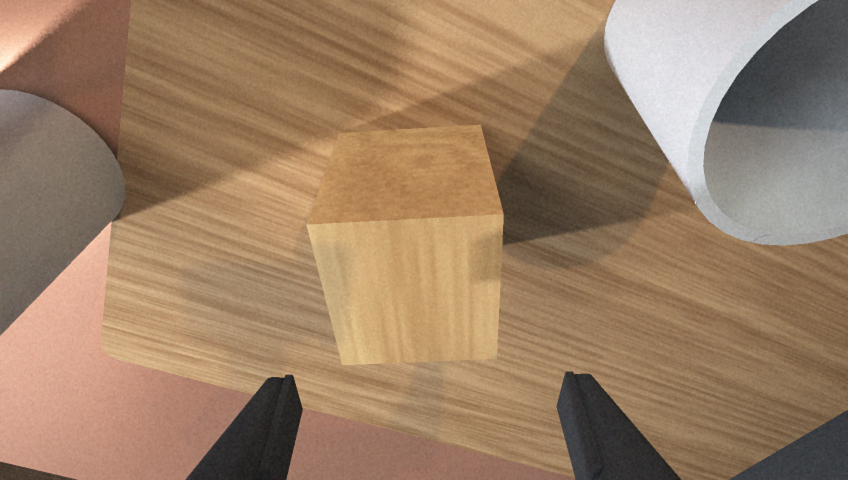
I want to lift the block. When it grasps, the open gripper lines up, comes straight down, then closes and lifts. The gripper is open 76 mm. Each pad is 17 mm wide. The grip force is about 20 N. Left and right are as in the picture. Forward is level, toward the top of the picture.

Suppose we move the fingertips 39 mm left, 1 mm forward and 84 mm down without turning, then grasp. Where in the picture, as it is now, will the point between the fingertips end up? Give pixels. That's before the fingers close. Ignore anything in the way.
[337, 224]

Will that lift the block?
No

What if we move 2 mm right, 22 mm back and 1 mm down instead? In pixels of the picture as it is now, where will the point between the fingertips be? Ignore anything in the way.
[436, 431]

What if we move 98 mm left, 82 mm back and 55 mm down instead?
[226, 399]
